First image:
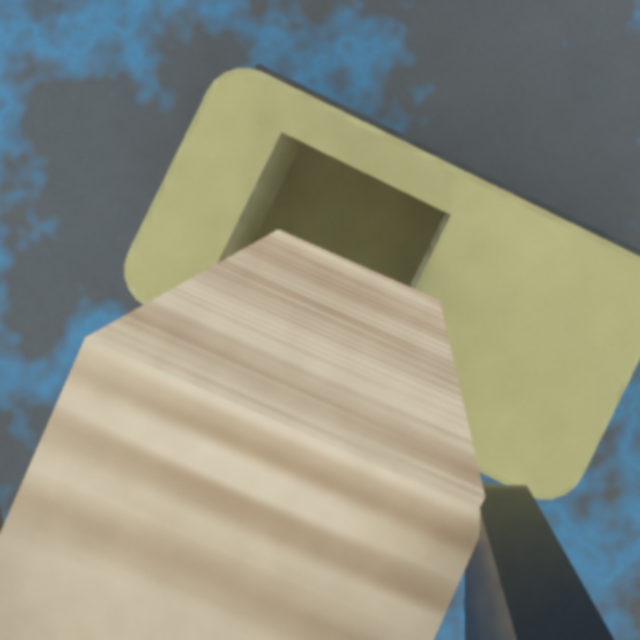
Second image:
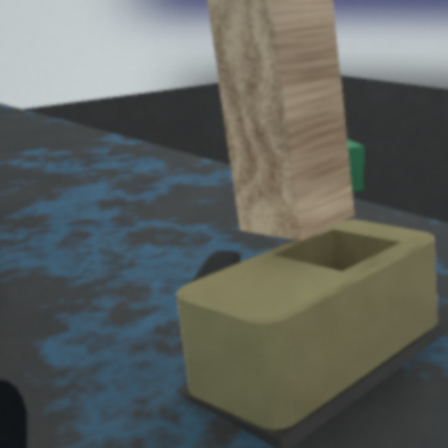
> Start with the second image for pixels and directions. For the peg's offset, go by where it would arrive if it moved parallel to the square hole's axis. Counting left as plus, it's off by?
15.5 mm

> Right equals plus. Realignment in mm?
15.5 mm

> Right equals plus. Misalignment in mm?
-15.5 mm

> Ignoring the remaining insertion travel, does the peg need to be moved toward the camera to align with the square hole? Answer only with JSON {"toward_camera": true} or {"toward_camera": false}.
{"toward_camera": true}

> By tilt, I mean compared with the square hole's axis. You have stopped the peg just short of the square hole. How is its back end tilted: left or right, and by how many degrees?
Left, 2°

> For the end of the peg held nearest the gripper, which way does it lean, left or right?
left

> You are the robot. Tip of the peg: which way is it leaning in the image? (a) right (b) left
a
